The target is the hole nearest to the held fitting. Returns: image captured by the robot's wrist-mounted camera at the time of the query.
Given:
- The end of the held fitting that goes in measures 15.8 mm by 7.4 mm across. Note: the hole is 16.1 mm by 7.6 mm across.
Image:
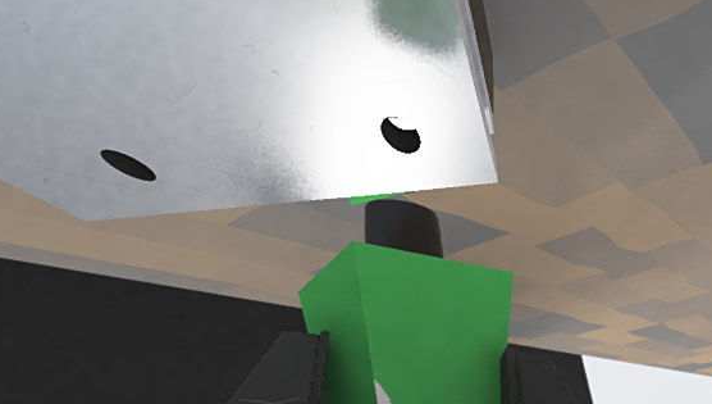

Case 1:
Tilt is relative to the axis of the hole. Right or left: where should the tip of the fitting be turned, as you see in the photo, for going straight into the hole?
right
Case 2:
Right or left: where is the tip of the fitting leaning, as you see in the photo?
left
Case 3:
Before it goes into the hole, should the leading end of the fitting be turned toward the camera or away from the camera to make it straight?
toward
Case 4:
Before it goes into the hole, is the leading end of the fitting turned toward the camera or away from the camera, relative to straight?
away
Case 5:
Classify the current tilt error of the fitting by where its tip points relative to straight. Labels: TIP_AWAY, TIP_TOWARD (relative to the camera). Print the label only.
TIP_AWAY
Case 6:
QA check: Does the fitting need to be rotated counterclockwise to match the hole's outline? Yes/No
No
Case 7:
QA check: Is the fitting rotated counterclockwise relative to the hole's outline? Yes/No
Yes
